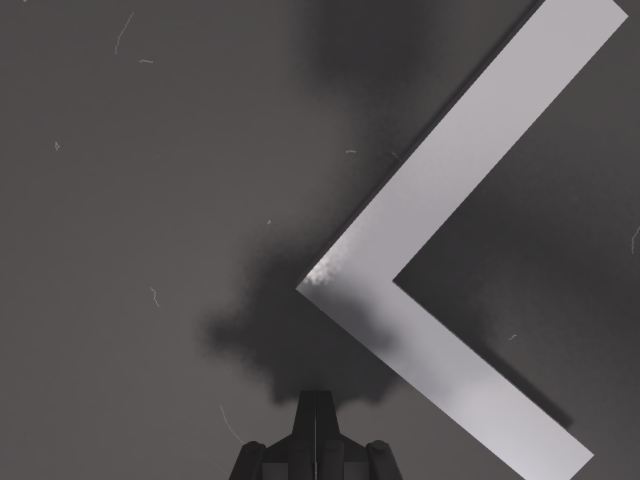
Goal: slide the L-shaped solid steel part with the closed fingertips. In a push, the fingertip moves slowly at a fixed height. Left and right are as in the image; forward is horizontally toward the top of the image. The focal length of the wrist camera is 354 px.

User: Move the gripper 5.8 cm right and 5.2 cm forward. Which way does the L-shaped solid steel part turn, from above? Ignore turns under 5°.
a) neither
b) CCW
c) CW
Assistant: b
